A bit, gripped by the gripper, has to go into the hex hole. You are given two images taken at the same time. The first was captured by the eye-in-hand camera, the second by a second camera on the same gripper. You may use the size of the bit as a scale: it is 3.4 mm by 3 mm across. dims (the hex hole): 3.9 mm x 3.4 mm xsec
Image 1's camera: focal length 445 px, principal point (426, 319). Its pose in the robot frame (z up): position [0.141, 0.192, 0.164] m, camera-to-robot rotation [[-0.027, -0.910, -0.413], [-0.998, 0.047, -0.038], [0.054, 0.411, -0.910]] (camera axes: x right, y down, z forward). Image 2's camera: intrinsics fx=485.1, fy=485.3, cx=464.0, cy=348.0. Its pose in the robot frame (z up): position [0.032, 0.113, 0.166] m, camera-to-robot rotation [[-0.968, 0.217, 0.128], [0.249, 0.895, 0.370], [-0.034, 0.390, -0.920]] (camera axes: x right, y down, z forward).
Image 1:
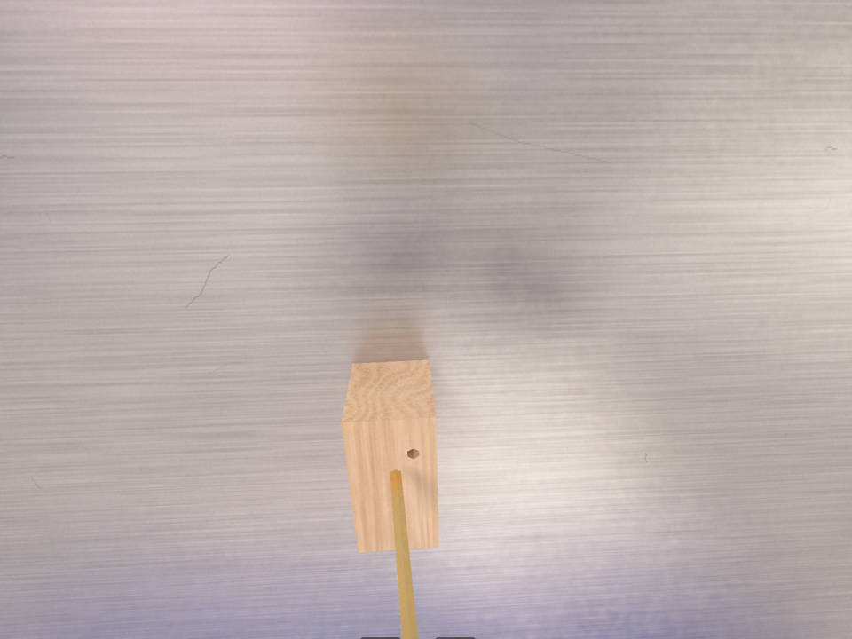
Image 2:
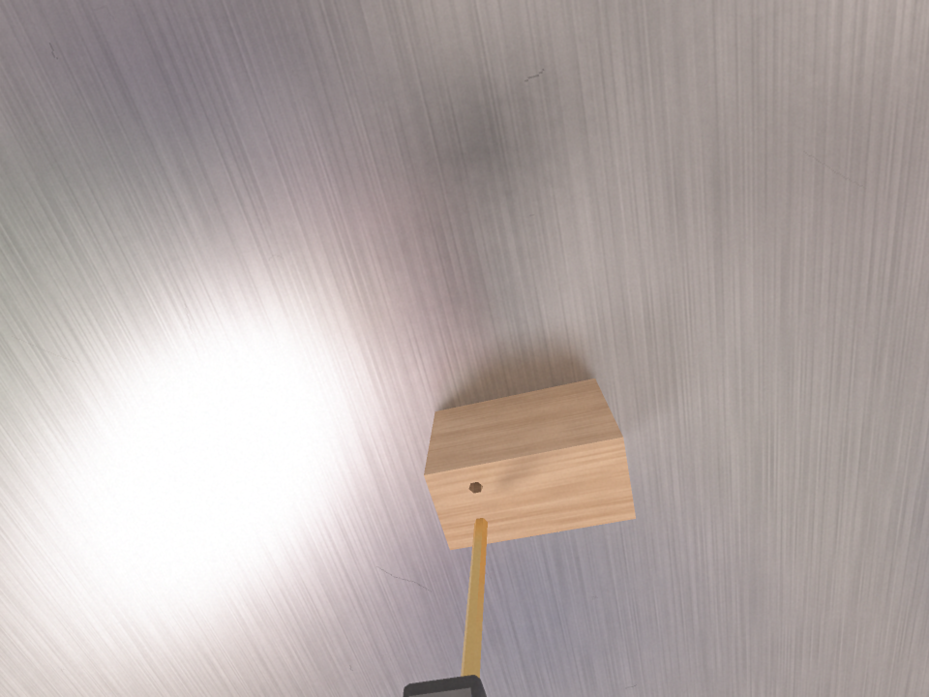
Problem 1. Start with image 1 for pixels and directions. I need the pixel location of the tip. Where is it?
(395, 474)
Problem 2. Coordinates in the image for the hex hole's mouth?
(413, 453)
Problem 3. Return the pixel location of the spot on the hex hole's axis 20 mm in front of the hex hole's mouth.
(415, 509)
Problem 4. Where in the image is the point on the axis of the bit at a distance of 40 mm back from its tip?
(408, 621)
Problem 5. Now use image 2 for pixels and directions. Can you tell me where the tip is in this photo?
(481, 522)
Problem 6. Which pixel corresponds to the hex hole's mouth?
(475, 487)
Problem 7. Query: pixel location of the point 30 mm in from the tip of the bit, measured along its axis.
(473, 626)
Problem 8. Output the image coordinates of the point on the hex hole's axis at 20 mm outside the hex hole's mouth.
(474, 546)
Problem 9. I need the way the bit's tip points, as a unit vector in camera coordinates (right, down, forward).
[0.08, -0.33, 0.94]
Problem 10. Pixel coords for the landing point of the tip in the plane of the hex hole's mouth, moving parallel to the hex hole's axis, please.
(481, 502)
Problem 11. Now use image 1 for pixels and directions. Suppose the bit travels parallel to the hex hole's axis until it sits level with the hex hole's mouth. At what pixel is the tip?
(395, 455)
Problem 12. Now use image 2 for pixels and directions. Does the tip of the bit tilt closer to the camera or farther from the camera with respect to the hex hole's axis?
Farther
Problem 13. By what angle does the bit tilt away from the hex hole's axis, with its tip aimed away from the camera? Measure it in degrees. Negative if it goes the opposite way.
+4
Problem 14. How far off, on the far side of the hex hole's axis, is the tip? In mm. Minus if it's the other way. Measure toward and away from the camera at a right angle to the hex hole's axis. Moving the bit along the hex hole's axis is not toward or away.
+4.8
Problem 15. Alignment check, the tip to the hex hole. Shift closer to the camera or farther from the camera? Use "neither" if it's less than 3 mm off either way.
Closer
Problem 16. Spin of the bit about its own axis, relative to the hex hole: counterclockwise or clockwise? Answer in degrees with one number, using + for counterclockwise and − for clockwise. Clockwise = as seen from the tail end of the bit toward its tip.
-2
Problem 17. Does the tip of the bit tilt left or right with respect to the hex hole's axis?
Right
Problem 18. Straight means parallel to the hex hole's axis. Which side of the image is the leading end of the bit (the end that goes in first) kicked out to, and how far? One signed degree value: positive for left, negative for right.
-3°
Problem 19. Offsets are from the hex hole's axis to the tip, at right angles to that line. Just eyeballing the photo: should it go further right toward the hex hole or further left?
It should go further left.
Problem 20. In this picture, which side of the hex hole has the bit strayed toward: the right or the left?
It has strayed toward the right.
